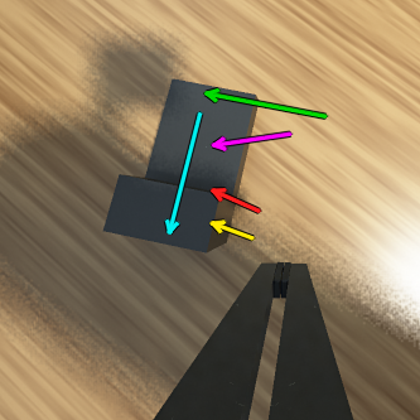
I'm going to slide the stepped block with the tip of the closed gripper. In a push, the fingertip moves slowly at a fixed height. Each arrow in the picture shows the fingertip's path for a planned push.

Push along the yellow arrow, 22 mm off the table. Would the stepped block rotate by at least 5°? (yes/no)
yes

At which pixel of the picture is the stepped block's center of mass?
(189, 178)

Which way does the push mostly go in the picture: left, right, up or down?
left

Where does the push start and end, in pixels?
From (252, 238) to (212, 223)
